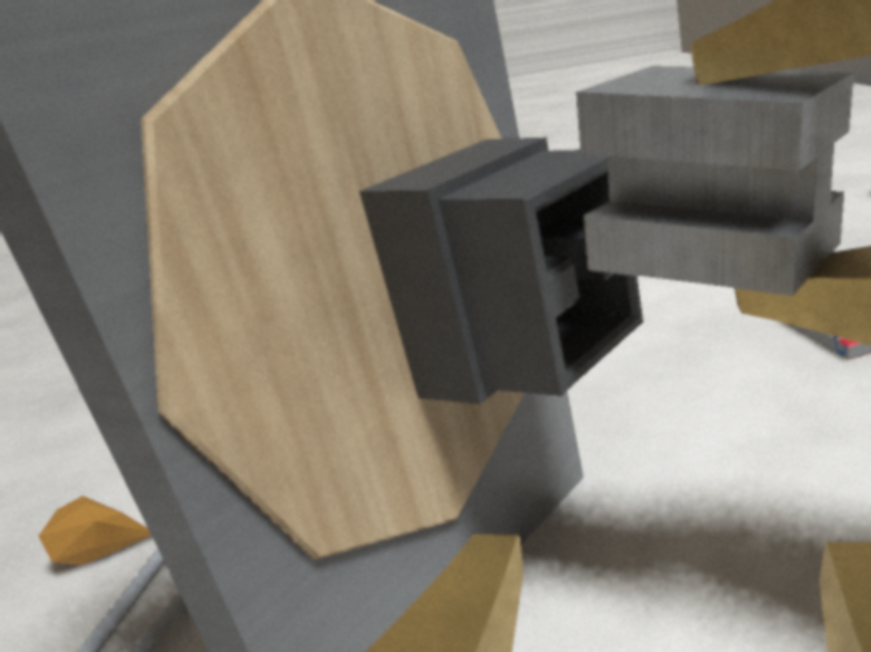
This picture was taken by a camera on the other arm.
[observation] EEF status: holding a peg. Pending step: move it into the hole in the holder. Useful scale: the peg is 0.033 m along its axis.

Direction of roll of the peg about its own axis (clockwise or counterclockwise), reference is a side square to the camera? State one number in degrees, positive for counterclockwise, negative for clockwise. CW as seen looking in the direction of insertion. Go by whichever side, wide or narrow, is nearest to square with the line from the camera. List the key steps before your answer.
Across its leading end, its midline runs from (616, 77) to (625, 245)
Square to the camera, that would run from (626, 77) to (616, 248)
So it's rolled about 14° counterclockwise
Answer: 14
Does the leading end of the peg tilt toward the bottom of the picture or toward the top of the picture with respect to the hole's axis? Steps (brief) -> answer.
Leading end at (621, 165)
30 mm back along its center line: (802, 180)
If it were straight, that would be at (803, 160)
The difference has a component of 19.4 px toward the bottom of the picture
At about 7.21 px/mm, that's 19.4 / 7.21 = 2.7 mm
Its back end leans asin(2.7 / 30) = 5° that way, so its leading end points toward the top of the picture
Answer: Up
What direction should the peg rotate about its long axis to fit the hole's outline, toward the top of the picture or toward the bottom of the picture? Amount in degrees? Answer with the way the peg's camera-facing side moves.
Down, 1 deg
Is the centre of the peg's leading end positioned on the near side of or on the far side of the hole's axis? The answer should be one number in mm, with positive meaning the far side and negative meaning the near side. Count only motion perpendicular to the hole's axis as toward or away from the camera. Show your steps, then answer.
Leading end at (621, 165), hole at (593, 269)
Gap along the axis ≈ 8.9 mm
Pushed straight in, it lands at (573, 166)
Its miss has a component of 17.6 px to the near side
Scale that way ≈ 2.94 px/mm
Offset = 17.6 / 2.94 = 6.0 mm
Answer: -6.0
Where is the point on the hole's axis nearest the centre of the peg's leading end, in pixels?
(638, 270)
